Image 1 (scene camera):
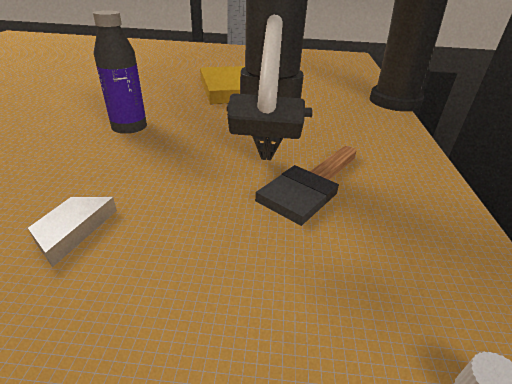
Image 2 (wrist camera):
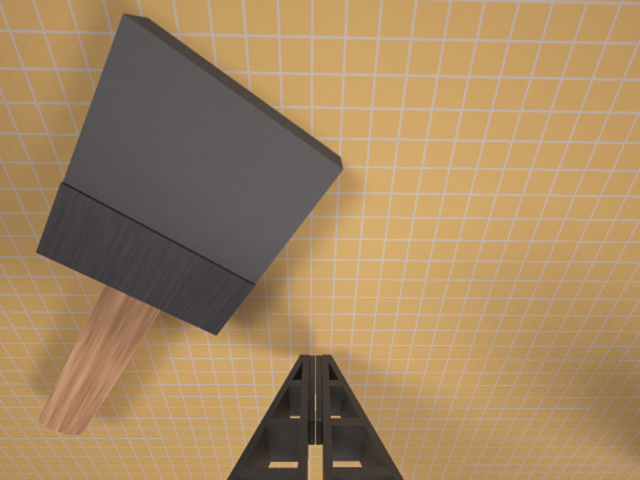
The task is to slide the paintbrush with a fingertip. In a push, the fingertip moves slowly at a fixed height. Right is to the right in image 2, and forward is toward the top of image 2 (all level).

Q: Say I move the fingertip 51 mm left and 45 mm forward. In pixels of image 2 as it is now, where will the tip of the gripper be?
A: [154, 273]

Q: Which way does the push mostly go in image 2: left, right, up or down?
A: left

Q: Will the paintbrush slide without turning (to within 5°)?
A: Yes.
